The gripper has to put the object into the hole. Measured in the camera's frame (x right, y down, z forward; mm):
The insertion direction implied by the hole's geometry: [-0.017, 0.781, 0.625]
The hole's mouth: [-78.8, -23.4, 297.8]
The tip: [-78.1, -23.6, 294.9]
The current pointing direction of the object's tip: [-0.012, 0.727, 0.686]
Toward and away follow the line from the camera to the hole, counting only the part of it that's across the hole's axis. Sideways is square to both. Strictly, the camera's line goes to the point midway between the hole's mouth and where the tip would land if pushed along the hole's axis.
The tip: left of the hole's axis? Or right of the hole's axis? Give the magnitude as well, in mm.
0.0 mm
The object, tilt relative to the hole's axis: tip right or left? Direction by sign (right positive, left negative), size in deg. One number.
+2
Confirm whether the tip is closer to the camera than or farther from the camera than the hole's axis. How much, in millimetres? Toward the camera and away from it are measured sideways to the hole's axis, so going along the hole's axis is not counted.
2.2 mm closer
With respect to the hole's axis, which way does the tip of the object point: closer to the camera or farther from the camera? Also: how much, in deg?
4° farther
